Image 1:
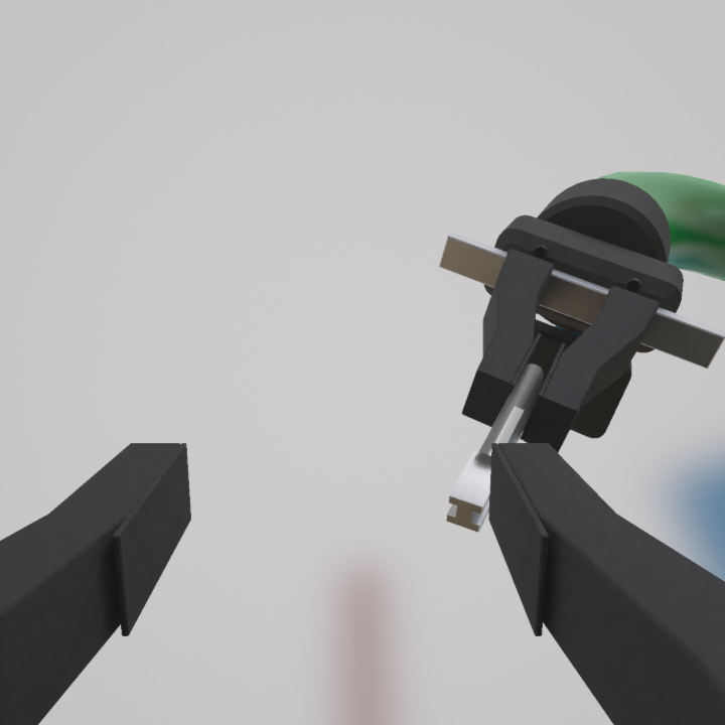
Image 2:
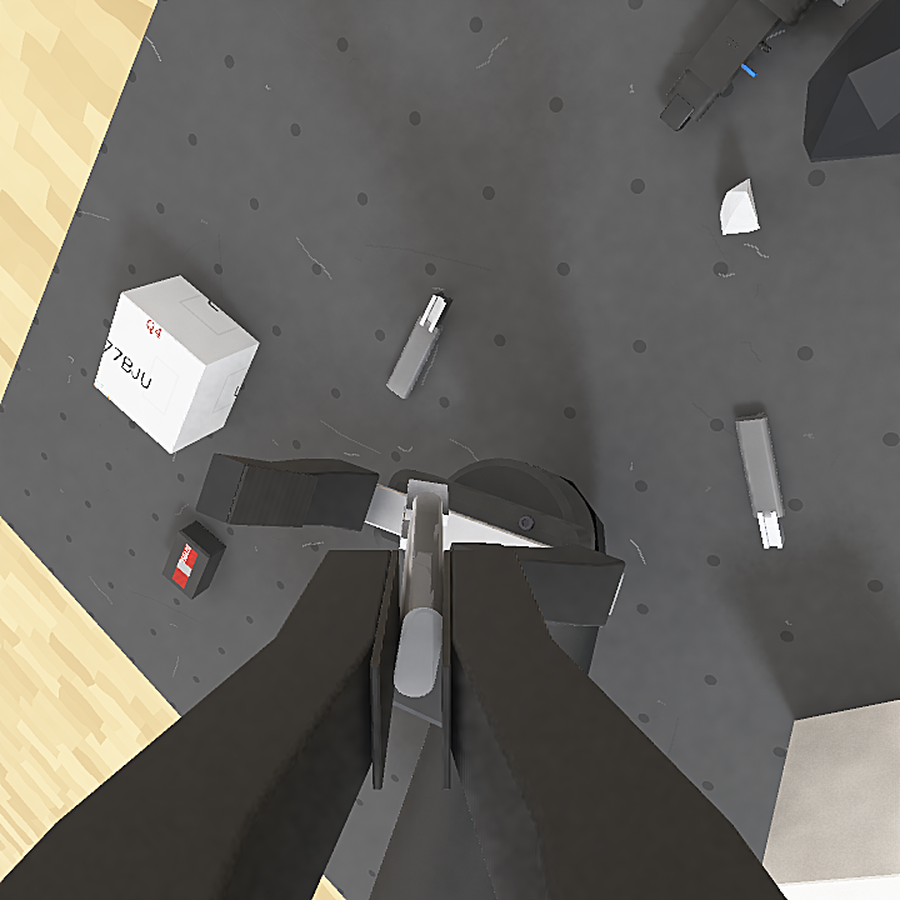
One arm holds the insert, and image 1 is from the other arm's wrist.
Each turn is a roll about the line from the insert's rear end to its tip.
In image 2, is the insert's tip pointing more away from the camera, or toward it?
away
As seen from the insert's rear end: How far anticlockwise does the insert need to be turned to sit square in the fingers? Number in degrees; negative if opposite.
10
